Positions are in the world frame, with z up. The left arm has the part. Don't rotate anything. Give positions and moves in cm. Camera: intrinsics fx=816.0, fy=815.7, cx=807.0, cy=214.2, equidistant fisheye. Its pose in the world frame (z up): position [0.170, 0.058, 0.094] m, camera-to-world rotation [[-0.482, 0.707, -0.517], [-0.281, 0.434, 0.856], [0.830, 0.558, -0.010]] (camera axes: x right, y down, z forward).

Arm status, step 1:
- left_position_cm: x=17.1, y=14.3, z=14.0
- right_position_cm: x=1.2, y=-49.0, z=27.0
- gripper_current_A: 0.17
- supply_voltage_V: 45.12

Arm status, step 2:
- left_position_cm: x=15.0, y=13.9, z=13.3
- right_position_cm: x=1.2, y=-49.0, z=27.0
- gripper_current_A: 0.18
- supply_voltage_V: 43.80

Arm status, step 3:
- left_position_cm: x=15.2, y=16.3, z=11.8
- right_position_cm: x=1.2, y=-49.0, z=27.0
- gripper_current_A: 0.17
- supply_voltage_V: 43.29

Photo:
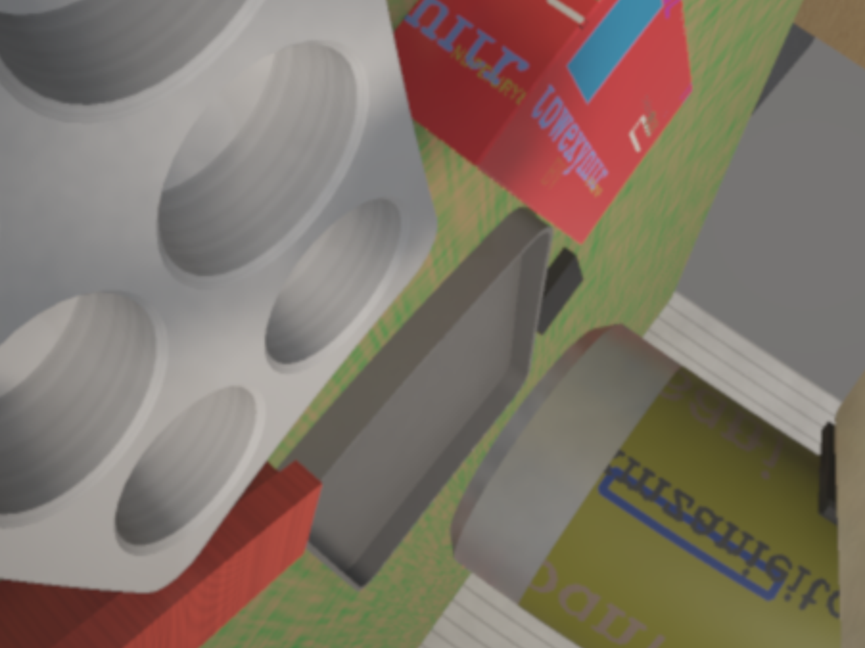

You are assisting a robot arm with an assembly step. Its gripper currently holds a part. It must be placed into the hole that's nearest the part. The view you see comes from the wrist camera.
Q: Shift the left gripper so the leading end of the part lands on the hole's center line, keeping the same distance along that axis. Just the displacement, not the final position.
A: x=-0.6, y=0.6, z=0.0

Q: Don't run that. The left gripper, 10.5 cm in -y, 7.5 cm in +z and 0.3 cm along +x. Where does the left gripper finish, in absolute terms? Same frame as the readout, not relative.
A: x=15.5, y=5.8, z=19.3
